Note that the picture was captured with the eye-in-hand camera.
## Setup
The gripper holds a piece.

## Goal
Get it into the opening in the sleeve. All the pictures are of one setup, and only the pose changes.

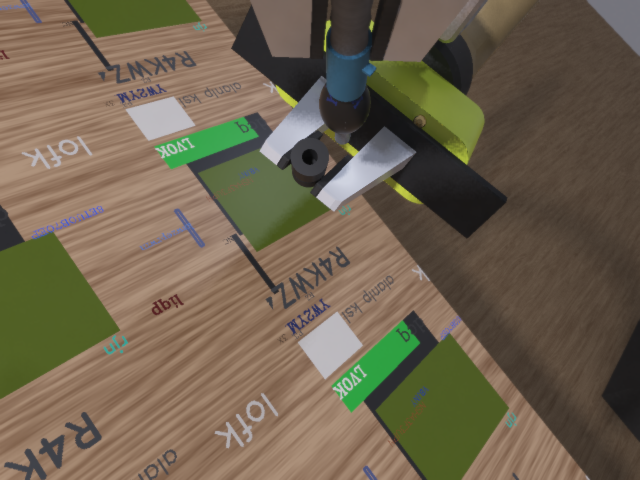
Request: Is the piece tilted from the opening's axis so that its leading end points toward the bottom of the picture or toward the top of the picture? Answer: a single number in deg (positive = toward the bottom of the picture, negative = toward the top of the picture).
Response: 9.1
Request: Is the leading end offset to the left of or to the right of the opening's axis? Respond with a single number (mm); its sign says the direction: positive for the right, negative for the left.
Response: 9
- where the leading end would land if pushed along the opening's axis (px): (342, 139)
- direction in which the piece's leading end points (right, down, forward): [0.04, 0.19, 0.98]

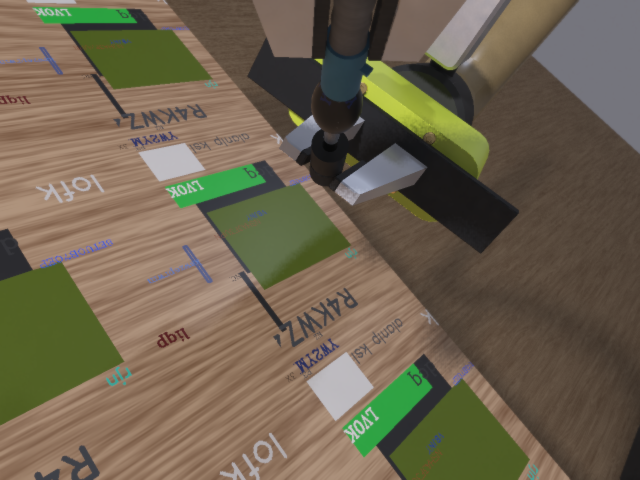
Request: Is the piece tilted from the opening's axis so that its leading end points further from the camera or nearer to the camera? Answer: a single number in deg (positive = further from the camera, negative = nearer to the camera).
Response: 0.0
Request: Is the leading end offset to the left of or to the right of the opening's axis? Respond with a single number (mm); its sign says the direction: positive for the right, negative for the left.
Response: 0
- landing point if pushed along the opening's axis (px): (330, 144)
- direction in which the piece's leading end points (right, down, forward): [-0.02, 0.19, 0.98]

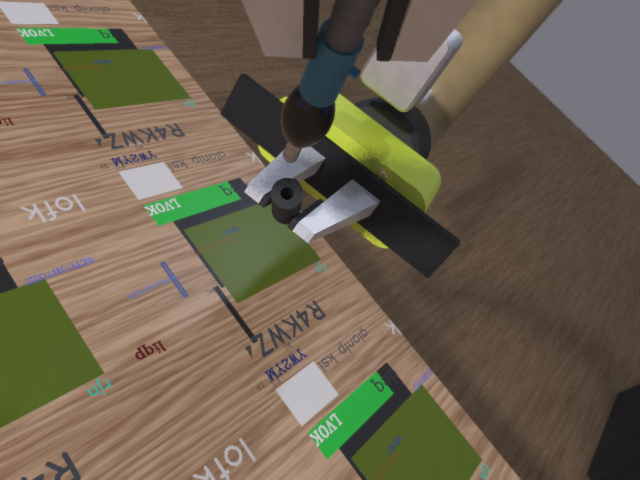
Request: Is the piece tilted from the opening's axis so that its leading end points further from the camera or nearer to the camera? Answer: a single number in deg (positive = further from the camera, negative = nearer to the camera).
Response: -8.9
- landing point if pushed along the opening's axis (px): (287, 190)
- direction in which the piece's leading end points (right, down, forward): [-0.24, 0.32, 0.91]

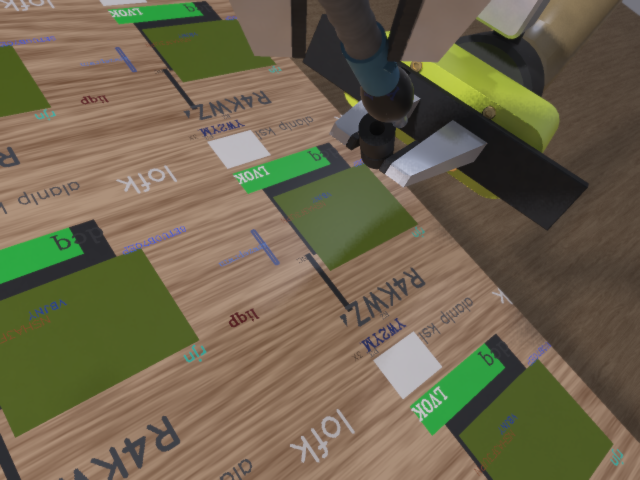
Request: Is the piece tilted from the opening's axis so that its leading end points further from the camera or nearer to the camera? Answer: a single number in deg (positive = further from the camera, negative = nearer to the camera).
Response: 3.9
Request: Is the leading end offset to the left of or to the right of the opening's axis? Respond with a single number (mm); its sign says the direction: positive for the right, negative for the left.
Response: 6
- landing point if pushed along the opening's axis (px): (399, 129)
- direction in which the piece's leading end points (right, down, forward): [0.32, 0.09, 0.94]
